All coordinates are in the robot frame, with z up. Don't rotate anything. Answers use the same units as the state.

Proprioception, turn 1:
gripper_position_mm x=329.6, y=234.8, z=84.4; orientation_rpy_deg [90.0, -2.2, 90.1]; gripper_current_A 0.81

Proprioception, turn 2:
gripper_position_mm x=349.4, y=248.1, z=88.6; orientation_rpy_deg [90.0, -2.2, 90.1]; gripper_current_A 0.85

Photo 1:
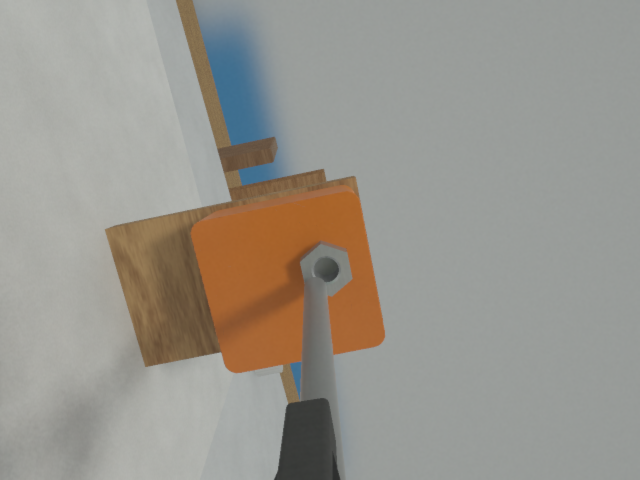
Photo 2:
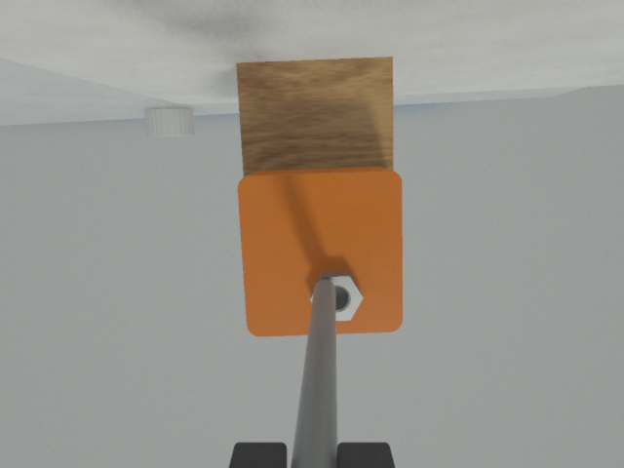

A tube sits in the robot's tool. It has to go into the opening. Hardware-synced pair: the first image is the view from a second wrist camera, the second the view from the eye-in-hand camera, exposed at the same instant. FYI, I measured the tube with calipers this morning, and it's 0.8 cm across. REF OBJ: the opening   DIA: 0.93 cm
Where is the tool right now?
x=349.4, y=248.1, z=88.6
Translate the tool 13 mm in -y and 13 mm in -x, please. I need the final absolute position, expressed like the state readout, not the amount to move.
x=336.4, y=235.1, z=88.6
